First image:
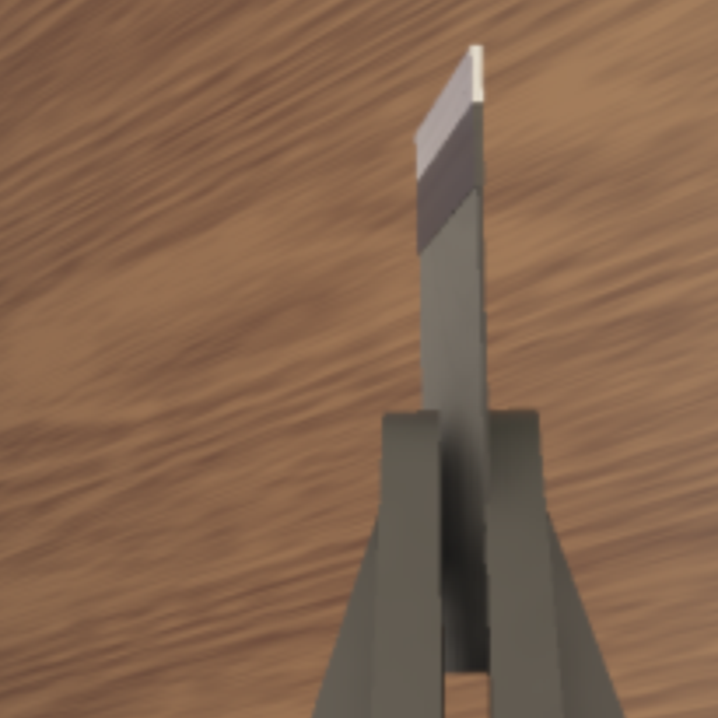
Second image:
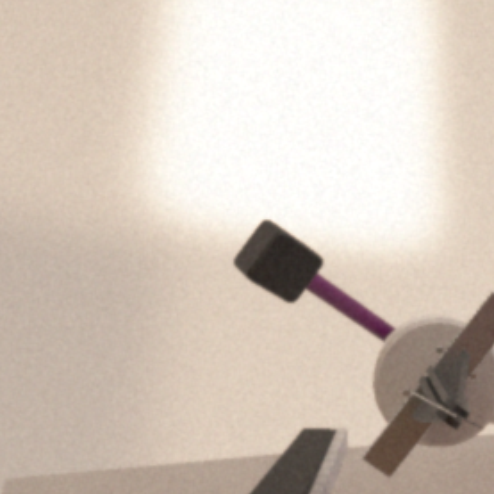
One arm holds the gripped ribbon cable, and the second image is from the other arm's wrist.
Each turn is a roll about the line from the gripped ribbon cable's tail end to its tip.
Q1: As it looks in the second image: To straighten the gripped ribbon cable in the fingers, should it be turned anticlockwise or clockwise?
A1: clockwise
